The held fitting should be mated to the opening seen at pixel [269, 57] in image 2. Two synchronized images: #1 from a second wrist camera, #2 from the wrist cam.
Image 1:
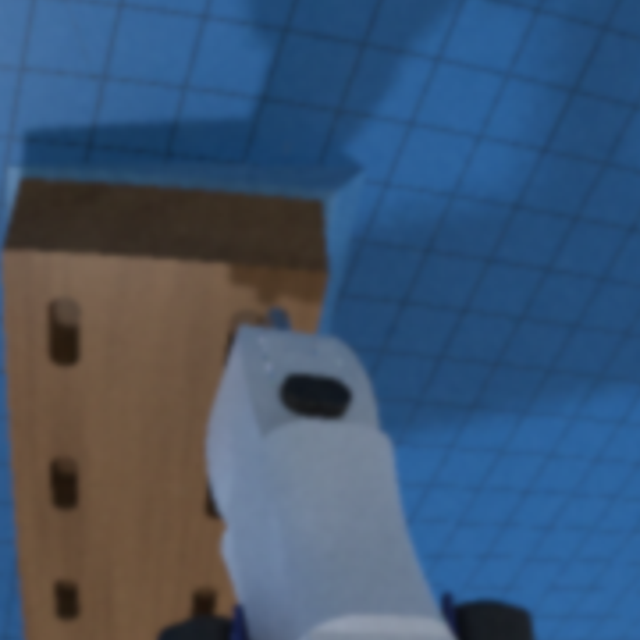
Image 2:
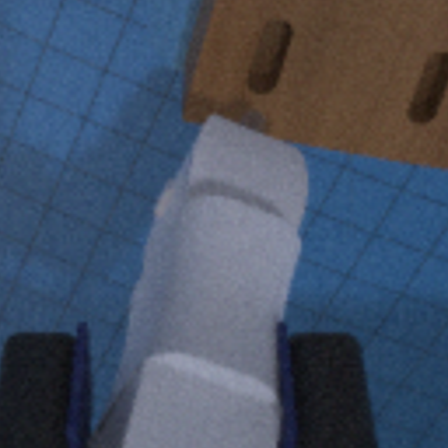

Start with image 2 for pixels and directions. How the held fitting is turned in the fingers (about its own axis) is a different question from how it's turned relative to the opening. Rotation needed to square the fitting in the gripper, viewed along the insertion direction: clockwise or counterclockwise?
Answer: Counterclockwise
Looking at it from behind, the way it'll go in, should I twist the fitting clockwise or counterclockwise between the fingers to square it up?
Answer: counterclockwise
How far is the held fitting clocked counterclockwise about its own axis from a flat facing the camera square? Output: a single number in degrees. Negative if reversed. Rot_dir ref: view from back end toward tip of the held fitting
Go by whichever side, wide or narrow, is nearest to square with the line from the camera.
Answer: -14
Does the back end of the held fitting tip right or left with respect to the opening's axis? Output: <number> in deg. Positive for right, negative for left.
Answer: -8
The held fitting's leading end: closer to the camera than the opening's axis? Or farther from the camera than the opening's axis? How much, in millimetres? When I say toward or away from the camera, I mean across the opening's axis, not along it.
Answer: 7 mm farther
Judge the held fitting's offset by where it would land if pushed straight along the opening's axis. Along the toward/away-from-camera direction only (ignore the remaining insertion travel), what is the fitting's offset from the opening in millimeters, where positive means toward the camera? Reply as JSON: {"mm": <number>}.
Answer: {"mm": -7}
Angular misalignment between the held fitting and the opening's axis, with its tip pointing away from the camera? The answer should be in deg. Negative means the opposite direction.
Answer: -1
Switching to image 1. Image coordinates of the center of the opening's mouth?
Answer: [242, 344]
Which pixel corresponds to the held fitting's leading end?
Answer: [266, 340]
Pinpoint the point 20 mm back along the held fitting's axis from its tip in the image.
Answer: [294, 457]
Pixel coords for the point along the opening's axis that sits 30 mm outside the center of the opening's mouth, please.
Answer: [245, 522]
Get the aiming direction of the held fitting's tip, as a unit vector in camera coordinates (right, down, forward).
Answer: [-0.18, -0.77, 0.61]
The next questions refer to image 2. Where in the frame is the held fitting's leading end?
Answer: [241, 139]
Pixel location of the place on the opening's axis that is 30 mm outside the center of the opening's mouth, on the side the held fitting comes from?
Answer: [278, 193]
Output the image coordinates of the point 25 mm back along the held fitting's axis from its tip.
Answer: [215, 264]
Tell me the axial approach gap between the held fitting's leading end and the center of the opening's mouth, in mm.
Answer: 8
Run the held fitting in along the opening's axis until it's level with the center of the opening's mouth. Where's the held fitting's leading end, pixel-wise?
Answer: [241, 104]
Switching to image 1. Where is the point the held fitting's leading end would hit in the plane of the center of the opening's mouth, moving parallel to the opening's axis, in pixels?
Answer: [265, 296]
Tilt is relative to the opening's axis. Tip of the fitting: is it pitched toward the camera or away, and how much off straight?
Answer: Away, 2°
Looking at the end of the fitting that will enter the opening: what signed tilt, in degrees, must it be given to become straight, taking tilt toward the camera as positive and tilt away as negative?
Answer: 2°
